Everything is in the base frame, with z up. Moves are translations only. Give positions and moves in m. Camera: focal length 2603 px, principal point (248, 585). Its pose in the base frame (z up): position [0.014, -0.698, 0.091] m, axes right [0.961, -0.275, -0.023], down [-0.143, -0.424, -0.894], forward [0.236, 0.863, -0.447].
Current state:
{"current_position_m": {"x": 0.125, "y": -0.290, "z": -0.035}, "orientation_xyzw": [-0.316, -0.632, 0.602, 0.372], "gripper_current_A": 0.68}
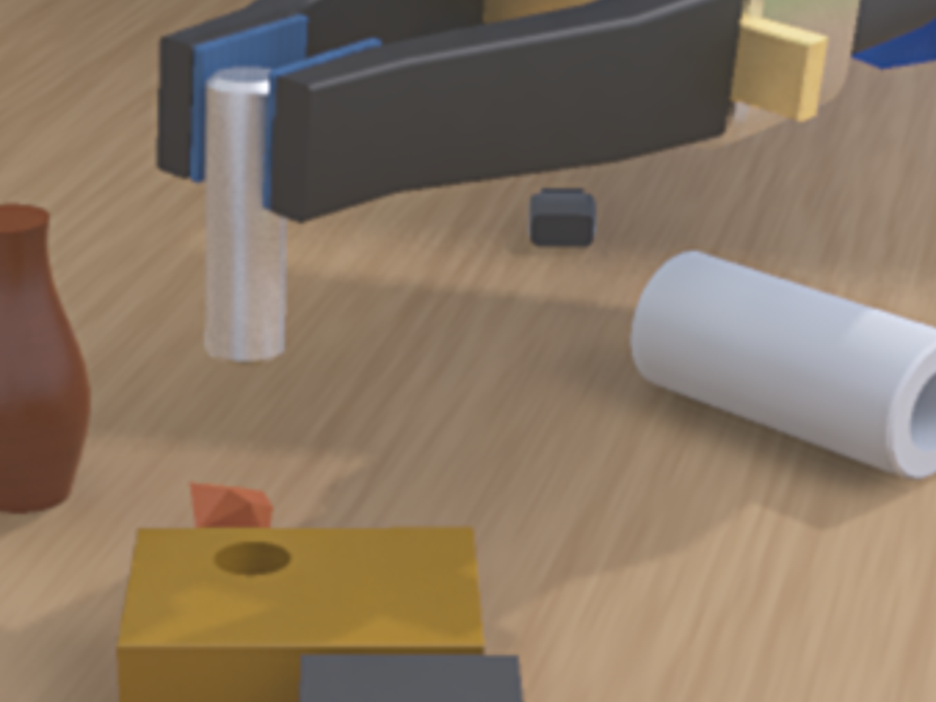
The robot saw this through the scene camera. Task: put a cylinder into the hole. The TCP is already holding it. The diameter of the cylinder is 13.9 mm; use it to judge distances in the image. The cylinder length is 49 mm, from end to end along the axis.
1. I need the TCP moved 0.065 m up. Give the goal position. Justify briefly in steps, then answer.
Now at {"x": 0.125, "y": -0.290, "z": -0.035}
Move by {"x": 0.000, "y": 0.000, "z": 0.065}
x: 0.125 + 0.000 = 0.125
y: -0.290 + 0.000 = -0.290
z: -0.035 + 0.065 = 0.030
Answer: {"x": 0.125, "y": -0.290, "z": 0.030}

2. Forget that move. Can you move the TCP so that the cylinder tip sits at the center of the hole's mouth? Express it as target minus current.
{"x": 0.002, "y": 0.004, "z": -0.041}
